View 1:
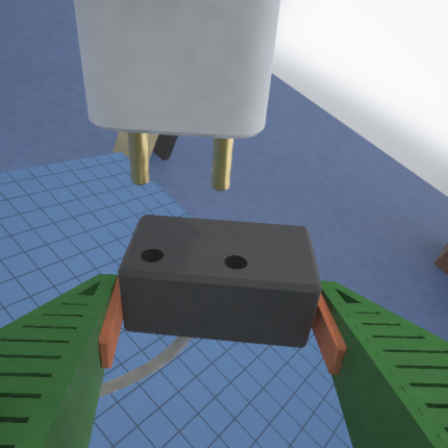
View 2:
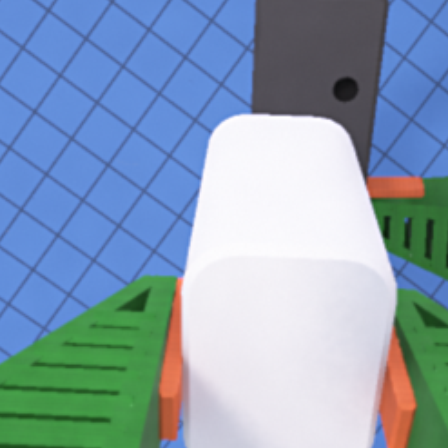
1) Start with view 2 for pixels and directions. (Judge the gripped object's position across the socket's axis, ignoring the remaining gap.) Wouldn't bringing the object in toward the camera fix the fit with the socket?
Yes

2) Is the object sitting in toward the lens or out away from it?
out

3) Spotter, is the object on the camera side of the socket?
No

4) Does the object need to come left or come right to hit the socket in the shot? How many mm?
Right, 14.4 mm

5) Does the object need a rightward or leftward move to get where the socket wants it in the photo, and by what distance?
Rightward, 14.4 mm
